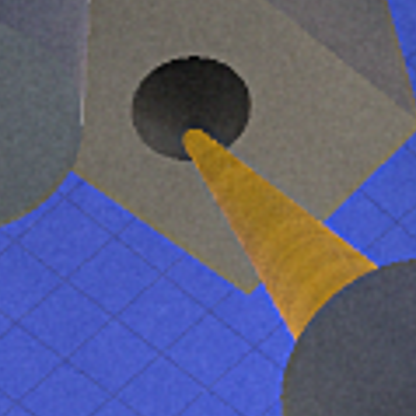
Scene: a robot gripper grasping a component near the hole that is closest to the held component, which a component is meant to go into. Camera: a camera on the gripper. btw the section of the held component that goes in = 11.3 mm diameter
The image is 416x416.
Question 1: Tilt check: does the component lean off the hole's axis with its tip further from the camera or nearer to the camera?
further

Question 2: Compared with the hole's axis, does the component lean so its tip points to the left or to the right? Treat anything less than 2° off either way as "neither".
left

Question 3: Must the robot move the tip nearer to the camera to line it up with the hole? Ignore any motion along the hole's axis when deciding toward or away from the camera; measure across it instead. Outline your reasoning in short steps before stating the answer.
Tip at (193, 138), hole at (191, 108)
Gap along the axis ≈ 1.3 mm
Pushed straight in, it lands at (193, 132)
Its miss has a component of 23.9 px further from the camera
Scale that way ≈ 8.62 px/mm
Offset = 23.9 / 8.62 = 2.8 mm
So: yes
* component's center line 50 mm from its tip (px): (394, 368)
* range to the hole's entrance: 21.0 cm
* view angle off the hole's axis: 27°
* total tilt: 18°
